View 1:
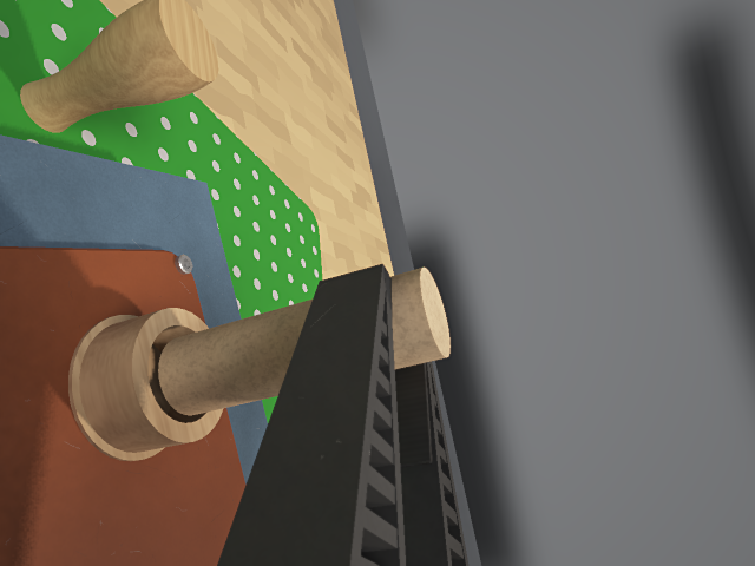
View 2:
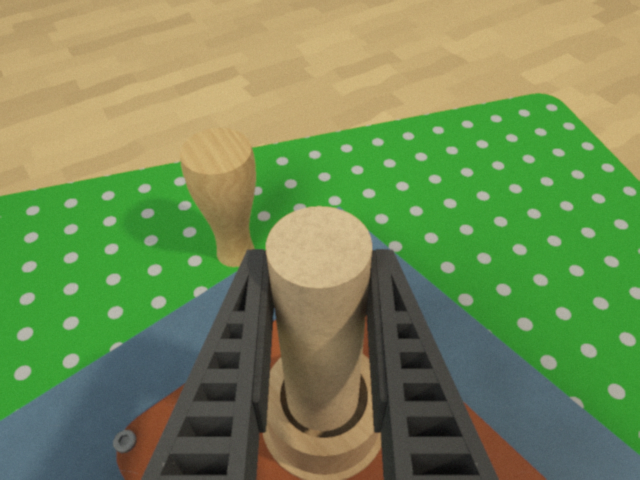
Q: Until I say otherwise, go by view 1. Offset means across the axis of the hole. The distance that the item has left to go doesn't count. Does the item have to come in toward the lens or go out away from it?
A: out

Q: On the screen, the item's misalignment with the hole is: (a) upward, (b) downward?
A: (b) downward

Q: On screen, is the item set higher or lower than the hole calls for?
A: lower
